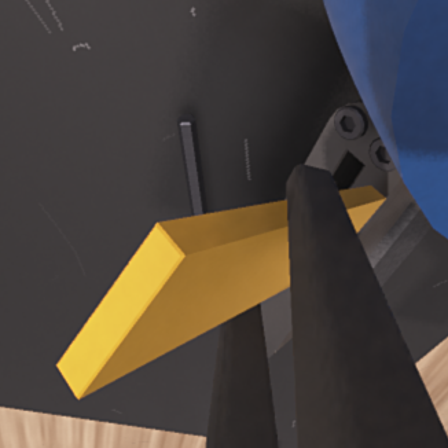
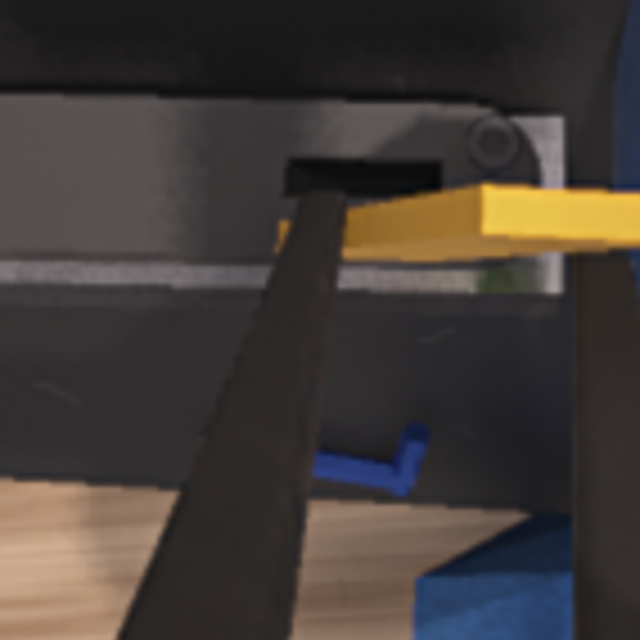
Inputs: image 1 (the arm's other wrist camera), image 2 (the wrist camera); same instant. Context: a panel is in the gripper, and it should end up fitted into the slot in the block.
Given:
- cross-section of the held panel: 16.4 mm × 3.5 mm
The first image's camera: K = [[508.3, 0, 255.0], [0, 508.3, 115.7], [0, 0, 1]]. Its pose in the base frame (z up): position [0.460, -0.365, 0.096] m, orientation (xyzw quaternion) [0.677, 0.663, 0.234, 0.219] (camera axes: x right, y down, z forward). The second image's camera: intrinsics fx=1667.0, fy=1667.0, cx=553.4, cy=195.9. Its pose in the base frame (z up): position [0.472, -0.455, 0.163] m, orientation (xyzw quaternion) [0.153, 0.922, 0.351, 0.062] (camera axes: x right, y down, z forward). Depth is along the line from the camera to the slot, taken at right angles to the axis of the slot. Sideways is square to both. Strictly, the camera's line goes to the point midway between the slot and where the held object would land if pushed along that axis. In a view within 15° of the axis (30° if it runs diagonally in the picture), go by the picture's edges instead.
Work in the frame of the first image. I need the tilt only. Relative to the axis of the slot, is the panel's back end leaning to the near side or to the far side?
near side
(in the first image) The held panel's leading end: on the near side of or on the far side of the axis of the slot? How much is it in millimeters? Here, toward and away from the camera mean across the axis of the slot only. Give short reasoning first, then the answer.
Tip at [350, 225], slot at [335, 189]
Gap along the axis ≈ 4.7 mm
Pushed straight in, it lands at [363, 216]
Its miss has a component of 8.4 px to the near side
Scale that way ≈ 4.03 px/mm
Offset = 8.4 / 4.03 = 2.1 mm
Answer: near side, 2.1 mm
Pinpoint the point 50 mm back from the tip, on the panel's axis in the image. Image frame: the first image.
[185, 287]
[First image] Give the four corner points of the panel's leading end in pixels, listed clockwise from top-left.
[371, 185], [386, 198], [330, 265], [316, 251]
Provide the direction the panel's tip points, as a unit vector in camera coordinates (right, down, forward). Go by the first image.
[0.48, 0.07, 0.88]
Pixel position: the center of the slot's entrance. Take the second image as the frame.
[362, 177]
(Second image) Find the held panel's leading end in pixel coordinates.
[354, 241]
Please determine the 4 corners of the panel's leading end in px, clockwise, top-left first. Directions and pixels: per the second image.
[278, 221], [428, 228], [427, 261], [277, 255]
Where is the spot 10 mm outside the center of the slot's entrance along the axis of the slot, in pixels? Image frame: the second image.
[352, 167]
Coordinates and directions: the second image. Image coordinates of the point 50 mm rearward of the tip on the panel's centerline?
[538, 220]
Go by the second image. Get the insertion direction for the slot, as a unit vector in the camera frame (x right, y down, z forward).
[-0.01, 0.09, 1.00]
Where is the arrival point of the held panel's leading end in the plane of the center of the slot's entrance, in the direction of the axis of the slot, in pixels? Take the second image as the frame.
[358, 244]
